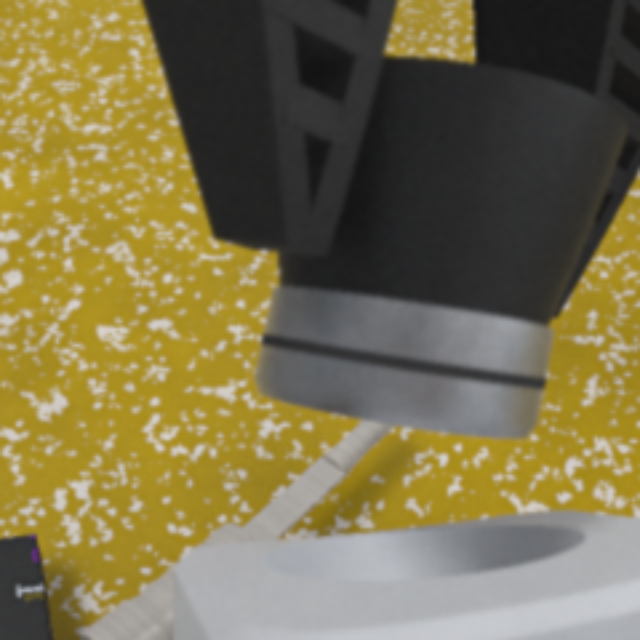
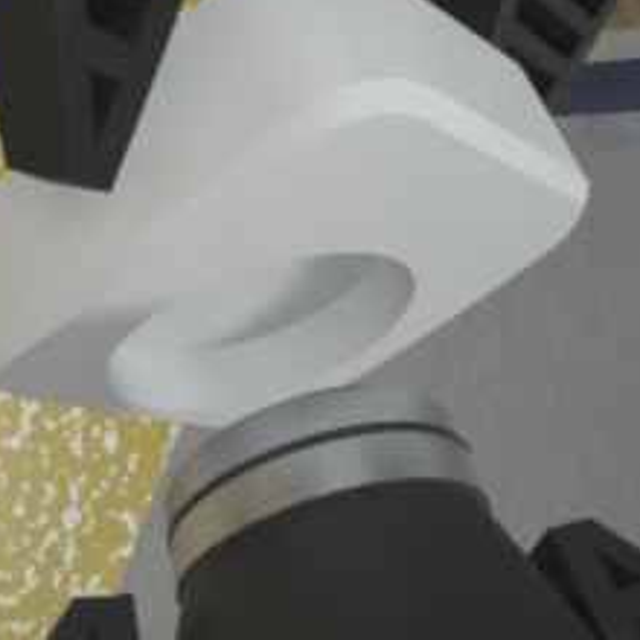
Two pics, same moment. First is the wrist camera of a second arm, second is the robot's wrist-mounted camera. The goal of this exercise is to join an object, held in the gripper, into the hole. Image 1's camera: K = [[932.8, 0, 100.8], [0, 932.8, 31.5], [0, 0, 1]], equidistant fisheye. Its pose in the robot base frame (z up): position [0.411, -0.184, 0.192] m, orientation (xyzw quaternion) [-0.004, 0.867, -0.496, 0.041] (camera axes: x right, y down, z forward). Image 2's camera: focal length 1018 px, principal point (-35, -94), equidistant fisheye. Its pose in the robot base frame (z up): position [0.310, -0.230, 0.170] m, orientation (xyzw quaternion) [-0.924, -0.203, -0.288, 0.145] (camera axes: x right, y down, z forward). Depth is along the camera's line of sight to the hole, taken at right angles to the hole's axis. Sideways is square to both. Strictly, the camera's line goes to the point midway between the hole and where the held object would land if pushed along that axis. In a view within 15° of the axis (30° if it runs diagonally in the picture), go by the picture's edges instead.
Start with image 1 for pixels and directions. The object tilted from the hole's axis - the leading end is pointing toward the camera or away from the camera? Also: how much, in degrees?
3° away

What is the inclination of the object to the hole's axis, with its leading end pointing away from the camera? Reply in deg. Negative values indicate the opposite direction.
3
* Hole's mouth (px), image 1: (423, 550)
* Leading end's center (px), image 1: (392, 416)
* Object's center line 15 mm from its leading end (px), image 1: (422, 258)
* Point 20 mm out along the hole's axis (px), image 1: (415, 339)
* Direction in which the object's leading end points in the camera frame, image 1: [-0.22, 0.93, -0.28]
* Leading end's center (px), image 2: (312, 471)
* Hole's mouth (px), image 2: (264, 341)
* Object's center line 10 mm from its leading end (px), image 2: (337, 566)
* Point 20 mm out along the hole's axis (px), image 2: (323, 540)
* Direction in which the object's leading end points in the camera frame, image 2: [0.00, -0.43, 0.90]
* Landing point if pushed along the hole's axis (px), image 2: (274, 347)
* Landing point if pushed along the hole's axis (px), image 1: (396, 552)

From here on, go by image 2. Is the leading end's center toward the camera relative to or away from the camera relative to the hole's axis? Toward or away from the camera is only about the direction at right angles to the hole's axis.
Away

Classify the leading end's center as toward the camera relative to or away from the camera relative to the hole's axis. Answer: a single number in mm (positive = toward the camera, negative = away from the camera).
-2.4
